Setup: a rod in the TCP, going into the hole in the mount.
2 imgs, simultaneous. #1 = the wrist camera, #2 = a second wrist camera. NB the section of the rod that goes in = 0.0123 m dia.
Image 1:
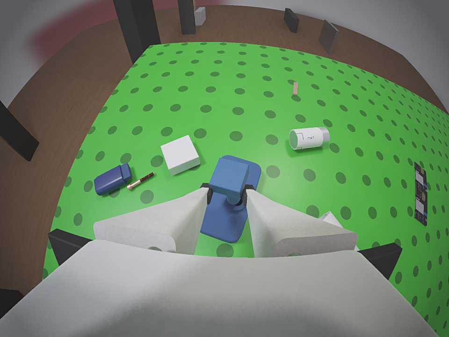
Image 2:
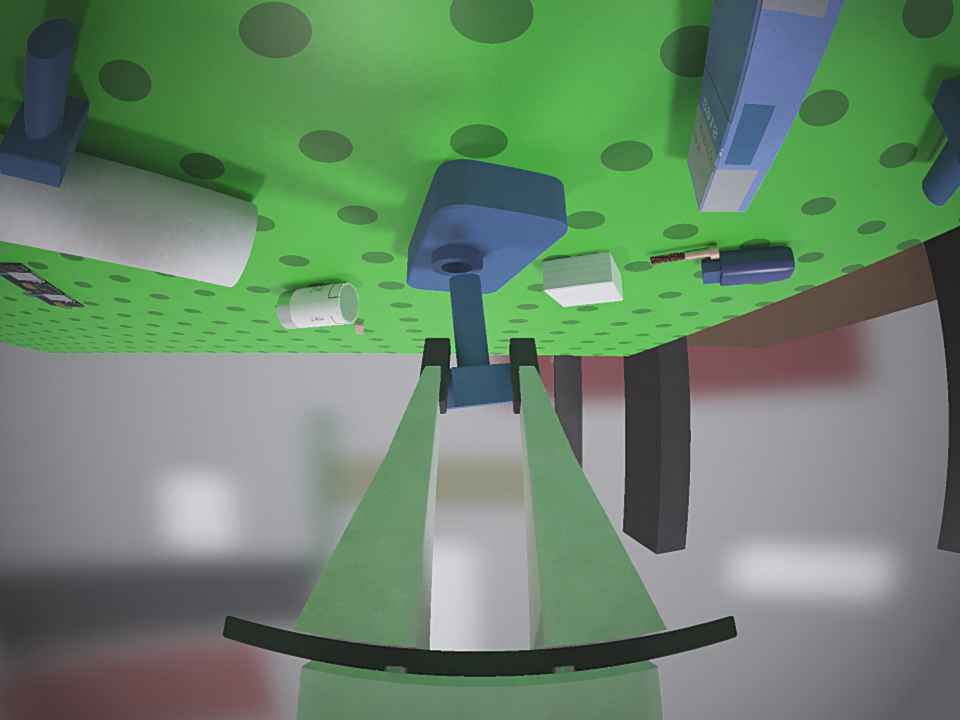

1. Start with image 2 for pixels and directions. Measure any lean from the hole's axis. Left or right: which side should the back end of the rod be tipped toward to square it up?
Left
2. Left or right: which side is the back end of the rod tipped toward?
Right
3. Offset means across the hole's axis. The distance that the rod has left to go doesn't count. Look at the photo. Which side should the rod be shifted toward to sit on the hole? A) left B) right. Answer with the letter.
A
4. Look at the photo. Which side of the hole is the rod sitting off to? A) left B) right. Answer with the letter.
B
